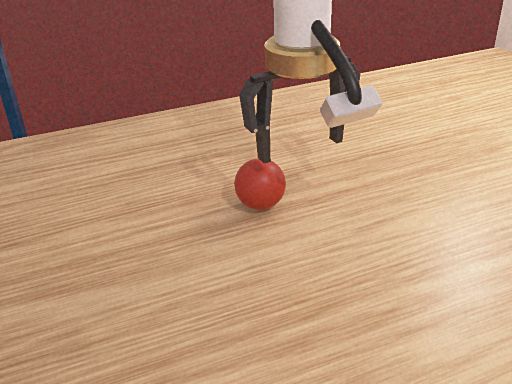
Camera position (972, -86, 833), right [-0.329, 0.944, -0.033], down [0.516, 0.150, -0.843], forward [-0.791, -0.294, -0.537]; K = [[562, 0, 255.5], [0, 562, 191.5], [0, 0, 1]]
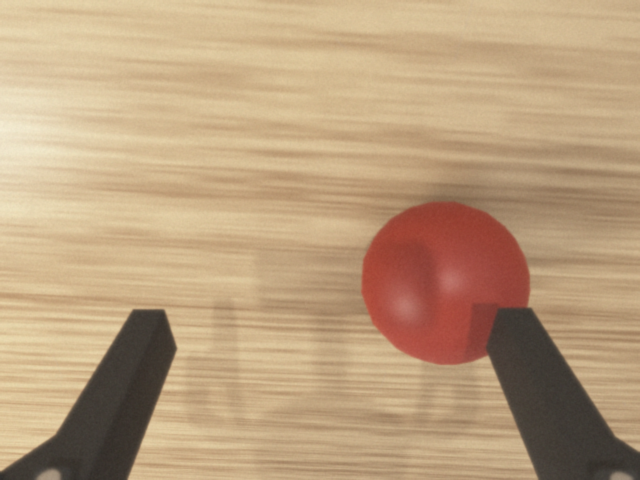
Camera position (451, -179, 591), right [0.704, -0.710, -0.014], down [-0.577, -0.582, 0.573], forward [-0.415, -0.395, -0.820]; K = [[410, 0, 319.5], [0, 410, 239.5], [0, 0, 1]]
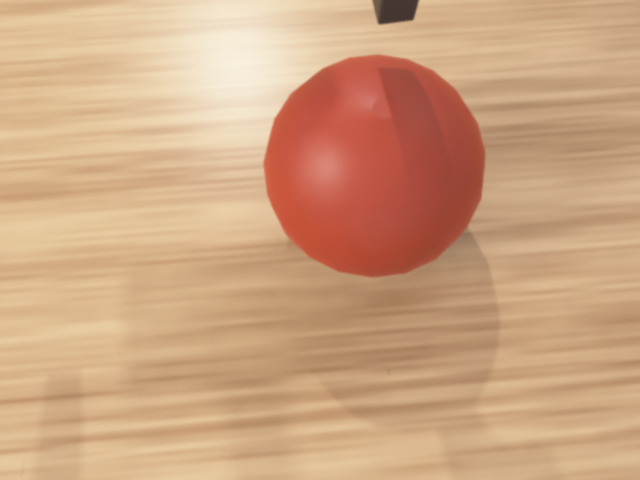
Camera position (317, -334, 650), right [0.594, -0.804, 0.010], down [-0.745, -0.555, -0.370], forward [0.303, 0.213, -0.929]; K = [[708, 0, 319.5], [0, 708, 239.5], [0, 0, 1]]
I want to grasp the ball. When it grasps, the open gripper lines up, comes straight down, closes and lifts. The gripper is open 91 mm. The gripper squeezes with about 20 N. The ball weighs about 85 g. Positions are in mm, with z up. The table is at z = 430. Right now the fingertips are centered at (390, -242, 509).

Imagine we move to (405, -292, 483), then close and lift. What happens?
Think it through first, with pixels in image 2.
Open fingertips: (330, 322) and (578, 321)
Their height above the table: 53 mm
Way in: clear.
The fingers overlap it by 12 mm from their tips.
They meet a corner or a slope.
That's too steep for friction to hold.
Answer: It slips out of the fingers as they lift.

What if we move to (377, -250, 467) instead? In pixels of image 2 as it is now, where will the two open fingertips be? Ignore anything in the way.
(204, 274) and (438, 273)

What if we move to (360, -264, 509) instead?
(178, 405) and (448, 406)

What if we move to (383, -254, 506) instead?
(194, 352) and (489, 351)

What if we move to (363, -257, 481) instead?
(188, 328) and (426, 328)

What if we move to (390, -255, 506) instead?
(208, 342) and (509, 341)

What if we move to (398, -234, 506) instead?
(168, 292) and (499, 290)

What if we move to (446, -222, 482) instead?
(255, 110) and (604, 105)
